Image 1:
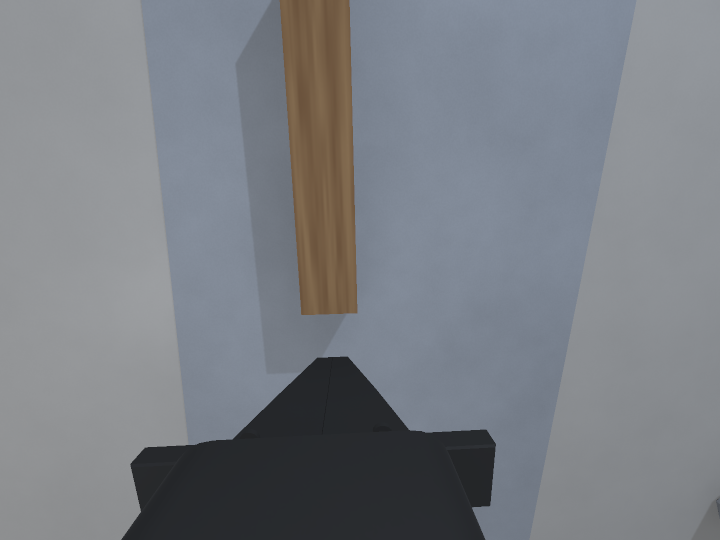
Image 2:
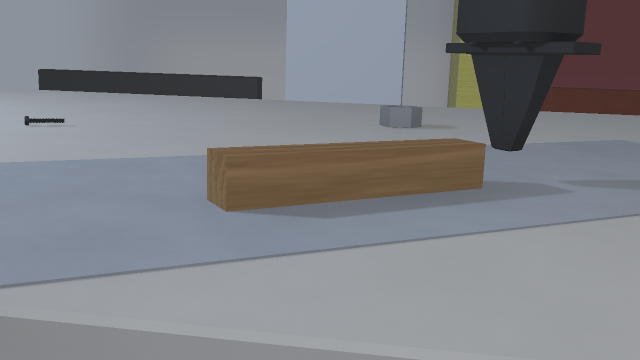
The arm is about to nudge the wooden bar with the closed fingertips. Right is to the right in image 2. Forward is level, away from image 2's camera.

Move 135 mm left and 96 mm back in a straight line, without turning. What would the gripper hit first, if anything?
The wooden bar
